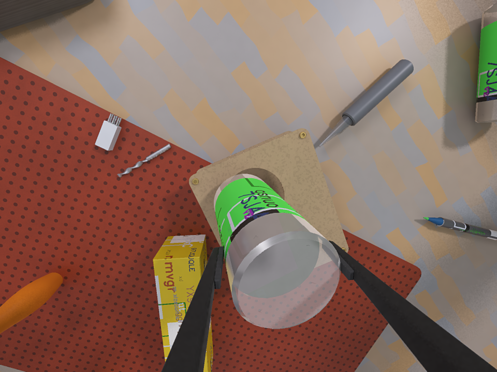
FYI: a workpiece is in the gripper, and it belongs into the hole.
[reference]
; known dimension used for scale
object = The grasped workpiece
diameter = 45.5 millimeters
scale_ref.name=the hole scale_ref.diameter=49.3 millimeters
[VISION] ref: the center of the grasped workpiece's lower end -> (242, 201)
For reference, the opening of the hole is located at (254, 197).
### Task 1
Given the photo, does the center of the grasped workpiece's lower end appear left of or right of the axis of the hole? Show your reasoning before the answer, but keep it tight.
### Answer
Leading end at (242, 201), hole at (254, 197)
Gap along the axis ≈ 6.5 mm
Pushed straight in, it lands at (242, 199)
Its miss has a component of 12.7 px left
Scale that way ≈ 1.22 px/mm
Offset = 12.7 / 1.22 = 10.4 mm
=> Left
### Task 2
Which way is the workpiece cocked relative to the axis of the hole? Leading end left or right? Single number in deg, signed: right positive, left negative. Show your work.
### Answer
Leading end at (242, 201)
50 mm back along its center line: (259, 230)
If it were straight, that would be at (248, 223)
The difference has a component of 11.4 px right
At about 1.73 px/mm, that's 11.4 / 1.73 = 6.6 mm
Its back end leans asin(6.6 / 50) = 8° that way, so its leading end points left
=> -8
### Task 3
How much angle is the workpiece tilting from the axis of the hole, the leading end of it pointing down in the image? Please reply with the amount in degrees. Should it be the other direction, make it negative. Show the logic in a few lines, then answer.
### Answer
Leading end at (242, 201)
50 mm back along its center line: (259, 230)
If it were straight, that would be at (248, 223)
The difference has a component of 7.9 px down in the image
At about 1.64 px/mm, that's 7.9 / 1.64 = 4.8 mm
Its back end leans asin(4.8 / 50) = 6° that way, so its leading end points up in the image
=> -6
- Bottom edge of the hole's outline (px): (254, 226)
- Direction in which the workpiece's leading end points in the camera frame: [-0.22, -0.30, 0.93]
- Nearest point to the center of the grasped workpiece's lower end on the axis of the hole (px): (255, 199)
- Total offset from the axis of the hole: 10.4 mm
